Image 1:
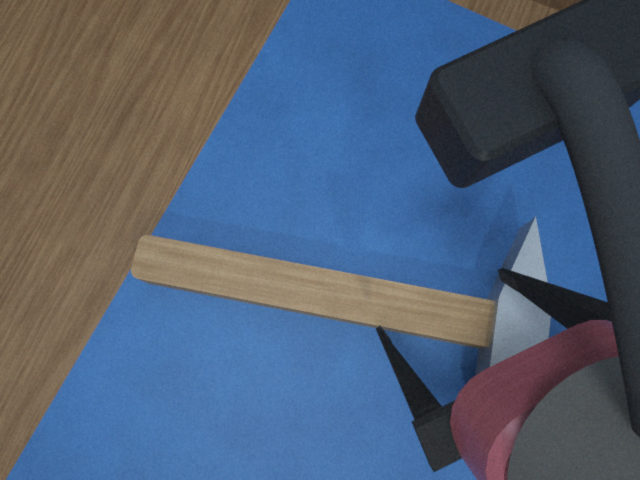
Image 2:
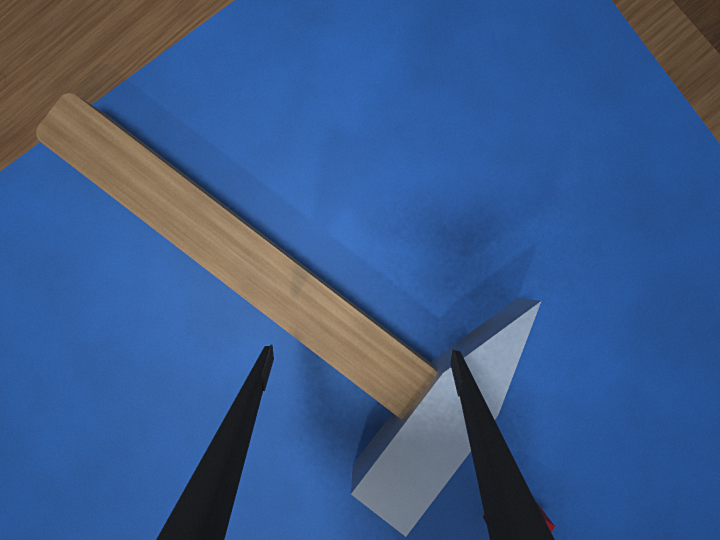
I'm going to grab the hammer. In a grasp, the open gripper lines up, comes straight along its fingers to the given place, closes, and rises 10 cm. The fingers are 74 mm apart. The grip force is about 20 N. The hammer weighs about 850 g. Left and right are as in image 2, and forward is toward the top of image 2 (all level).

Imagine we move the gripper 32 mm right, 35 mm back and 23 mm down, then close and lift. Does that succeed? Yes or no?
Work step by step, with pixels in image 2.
Open fingertips: [351, 419] and [510, 423]
Their height above the table: 29 mm
Way in: clear.
The fingers overlap it by 6 mm from their tips.
They meet a corner or a slope.
That's too steep for friction to hold.
Answer: No
